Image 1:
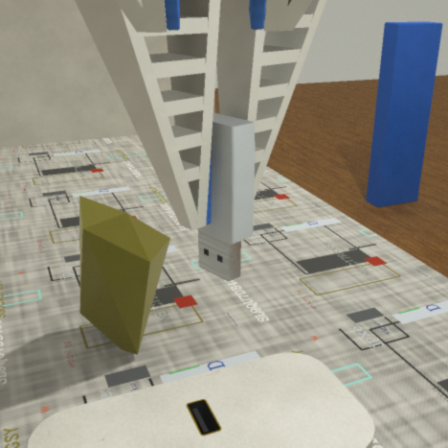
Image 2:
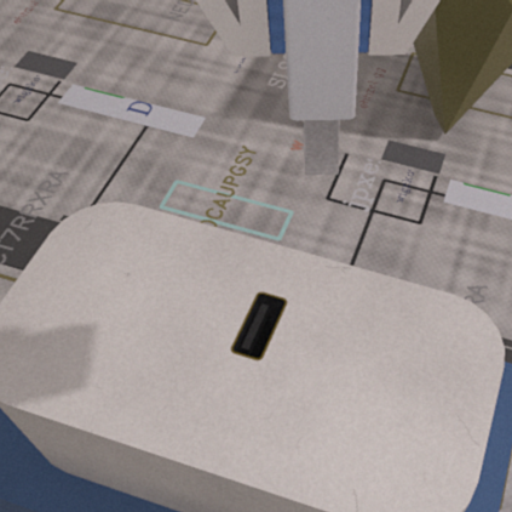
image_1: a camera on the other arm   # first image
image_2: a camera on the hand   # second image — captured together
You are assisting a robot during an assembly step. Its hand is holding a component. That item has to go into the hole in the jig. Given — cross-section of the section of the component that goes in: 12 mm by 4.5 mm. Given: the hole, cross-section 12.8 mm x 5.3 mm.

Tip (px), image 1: (219, 271)
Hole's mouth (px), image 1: (203, 416)
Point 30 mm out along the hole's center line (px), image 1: (201, 323)
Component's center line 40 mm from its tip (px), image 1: (219, 123)
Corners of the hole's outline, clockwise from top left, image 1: (186, 404), (204, 399), (220, 429), (202, 435)
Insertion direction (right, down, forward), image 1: [-0.02, 0.92, 0.38]
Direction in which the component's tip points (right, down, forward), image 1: [-0.02, 0.92, 0.38]
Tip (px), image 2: (319, 143)
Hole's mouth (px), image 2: (259, 325)
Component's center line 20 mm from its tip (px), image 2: (319, 15)
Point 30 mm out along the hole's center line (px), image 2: (243, 216)
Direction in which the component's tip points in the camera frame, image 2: [-0.04, 0.55, 0.83]
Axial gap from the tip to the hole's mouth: 38.6 mm
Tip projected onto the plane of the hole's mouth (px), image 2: (320, 297)
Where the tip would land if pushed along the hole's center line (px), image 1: (219, 388)

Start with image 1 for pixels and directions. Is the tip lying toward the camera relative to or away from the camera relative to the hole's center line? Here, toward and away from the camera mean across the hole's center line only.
Away

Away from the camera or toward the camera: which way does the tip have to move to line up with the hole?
Toward

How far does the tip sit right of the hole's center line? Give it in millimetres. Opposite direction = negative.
4.6

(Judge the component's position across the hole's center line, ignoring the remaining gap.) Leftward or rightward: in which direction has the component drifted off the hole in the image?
Rightward

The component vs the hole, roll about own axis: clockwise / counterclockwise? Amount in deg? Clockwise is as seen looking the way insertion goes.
Counterclockwise, 22°

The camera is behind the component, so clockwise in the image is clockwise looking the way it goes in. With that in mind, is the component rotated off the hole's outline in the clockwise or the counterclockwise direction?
It's rotated off in the counterclockwise direction.

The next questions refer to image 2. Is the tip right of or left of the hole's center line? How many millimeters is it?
Right, 11.3 mm

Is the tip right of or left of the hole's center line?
Right

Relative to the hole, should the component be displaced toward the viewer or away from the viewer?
Toward the viewer

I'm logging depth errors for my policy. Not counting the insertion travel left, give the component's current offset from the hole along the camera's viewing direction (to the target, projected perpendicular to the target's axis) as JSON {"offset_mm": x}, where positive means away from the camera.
{"offset_mm": 4.9}
